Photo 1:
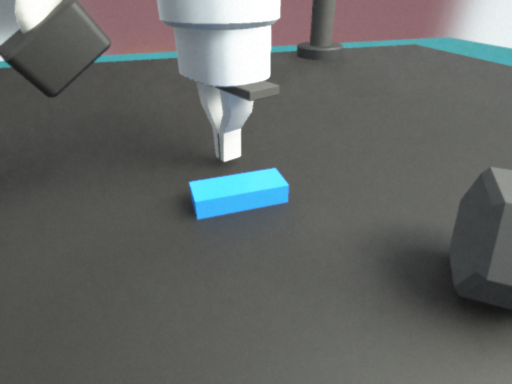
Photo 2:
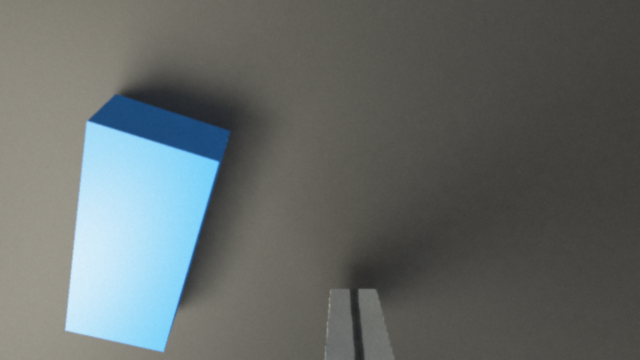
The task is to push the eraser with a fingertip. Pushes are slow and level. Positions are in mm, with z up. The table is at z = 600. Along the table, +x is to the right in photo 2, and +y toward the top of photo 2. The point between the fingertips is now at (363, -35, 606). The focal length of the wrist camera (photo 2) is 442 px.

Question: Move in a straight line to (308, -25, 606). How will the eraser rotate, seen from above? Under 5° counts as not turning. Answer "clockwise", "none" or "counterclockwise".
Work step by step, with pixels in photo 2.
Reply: The push goes from (351, 310) to (133, 285).
In photo 2, it goes mostly left.
The center of mass is at (142, 237).
The push's line passes below the center of mass.
Pushing left, below the center of mass, turns it clockwise.
Answer: clockwise
